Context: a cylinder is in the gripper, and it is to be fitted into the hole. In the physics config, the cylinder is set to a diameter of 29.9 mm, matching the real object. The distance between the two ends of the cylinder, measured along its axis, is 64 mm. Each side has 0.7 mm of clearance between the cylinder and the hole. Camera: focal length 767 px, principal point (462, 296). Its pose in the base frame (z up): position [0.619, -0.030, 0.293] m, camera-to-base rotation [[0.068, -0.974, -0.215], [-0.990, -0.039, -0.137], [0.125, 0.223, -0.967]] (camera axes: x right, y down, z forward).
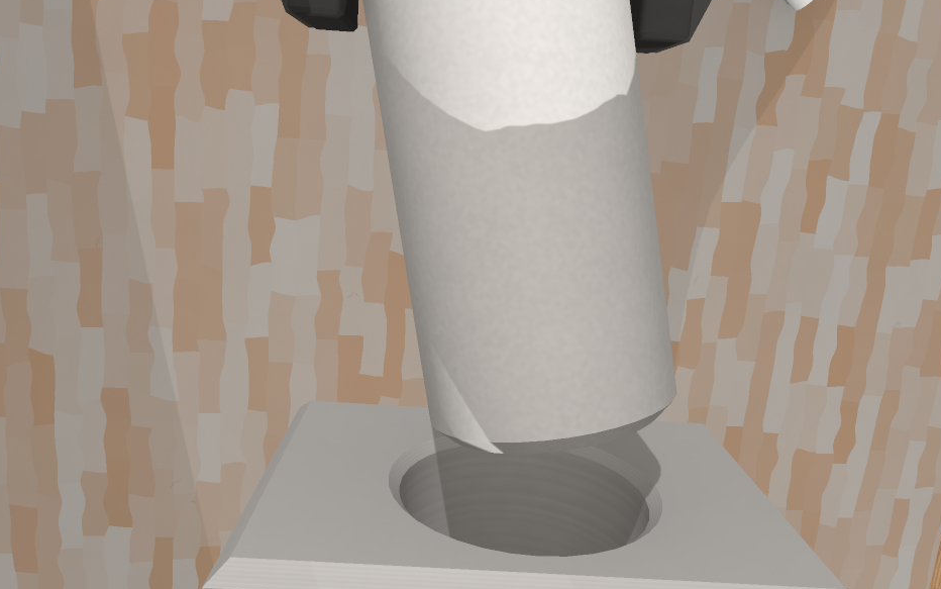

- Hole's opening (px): (524, 482)
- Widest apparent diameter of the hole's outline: 251 px
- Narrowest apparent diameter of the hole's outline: 111 px
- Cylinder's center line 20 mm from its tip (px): (530, 255)
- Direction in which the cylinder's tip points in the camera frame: [0.15, 0.98, 0.12]
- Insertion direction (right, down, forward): [-0.07, 0.98, 0.21]
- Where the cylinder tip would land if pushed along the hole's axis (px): (546, 486)
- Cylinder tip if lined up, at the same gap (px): (530, 412)
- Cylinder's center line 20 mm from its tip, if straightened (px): (568, 255)

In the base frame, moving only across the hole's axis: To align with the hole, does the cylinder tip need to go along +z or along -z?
-z

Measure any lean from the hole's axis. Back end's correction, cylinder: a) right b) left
a

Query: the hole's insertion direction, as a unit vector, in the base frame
[-1.00, 0.00, 0.01]

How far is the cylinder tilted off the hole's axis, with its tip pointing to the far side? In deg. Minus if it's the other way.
-3

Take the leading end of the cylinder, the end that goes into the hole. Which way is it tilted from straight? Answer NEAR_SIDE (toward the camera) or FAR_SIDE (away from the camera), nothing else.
NEAR_SIDE

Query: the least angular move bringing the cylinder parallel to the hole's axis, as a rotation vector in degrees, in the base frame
[0, -7, -12]
